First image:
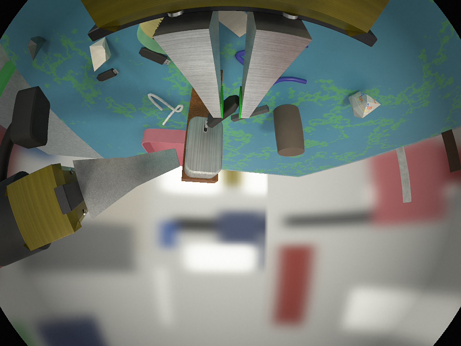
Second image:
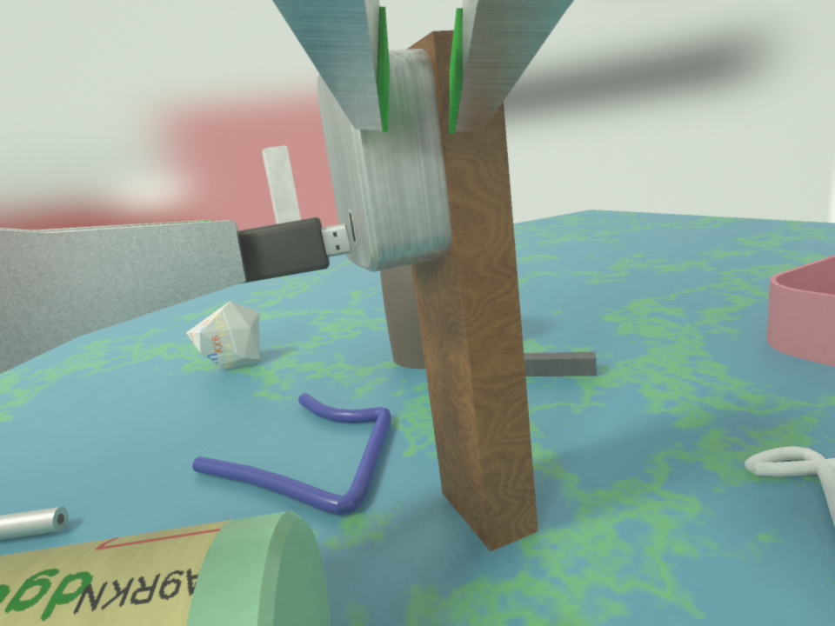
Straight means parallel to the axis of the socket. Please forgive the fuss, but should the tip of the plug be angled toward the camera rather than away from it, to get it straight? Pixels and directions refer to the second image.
No

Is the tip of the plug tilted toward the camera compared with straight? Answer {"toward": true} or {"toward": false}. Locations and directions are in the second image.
{"toward": true}

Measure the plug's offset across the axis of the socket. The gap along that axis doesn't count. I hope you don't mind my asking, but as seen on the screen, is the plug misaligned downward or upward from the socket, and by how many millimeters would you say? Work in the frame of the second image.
Downward, 2.8 mm

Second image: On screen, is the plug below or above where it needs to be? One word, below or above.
below

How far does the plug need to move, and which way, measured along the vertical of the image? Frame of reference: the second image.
2.8 mm toward the top
